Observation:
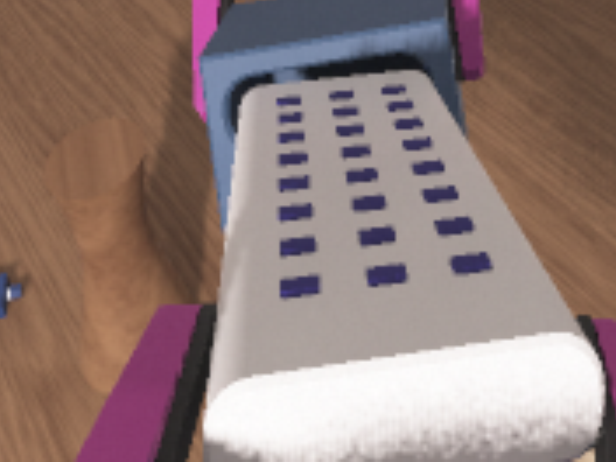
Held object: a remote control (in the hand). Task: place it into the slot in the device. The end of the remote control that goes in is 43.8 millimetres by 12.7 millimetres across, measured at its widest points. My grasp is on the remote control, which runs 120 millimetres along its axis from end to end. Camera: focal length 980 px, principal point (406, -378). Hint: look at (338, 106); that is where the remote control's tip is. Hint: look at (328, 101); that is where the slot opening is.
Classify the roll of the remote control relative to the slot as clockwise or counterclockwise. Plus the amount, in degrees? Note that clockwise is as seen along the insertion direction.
5.7° clockwise

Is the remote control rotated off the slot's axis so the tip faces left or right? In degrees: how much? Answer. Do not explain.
6.9° left

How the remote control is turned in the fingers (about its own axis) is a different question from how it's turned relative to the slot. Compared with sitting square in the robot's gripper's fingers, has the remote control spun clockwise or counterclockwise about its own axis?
counterclockwise

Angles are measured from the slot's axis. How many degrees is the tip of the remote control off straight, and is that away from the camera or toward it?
8.5°, away from the camera

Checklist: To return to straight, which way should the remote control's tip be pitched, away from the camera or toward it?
The tip should be pitched 8.5° toward the camera.

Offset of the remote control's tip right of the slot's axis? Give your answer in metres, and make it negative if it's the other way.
+0.0023

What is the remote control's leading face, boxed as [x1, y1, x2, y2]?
[243, 73, 430, 140]

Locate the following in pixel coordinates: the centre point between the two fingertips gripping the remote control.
(395, 332)

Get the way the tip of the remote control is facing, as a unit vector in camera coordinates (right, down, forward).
[-0.13, 0.20, 0.97]

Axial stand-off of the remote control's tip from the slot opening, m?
0.0037 m

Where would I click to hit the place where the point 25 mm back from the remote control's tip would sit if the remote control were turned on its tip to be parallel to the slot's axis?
(327, 157)

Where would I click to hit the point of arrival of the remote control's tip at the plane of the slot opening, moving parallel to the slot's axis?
(339, 100)
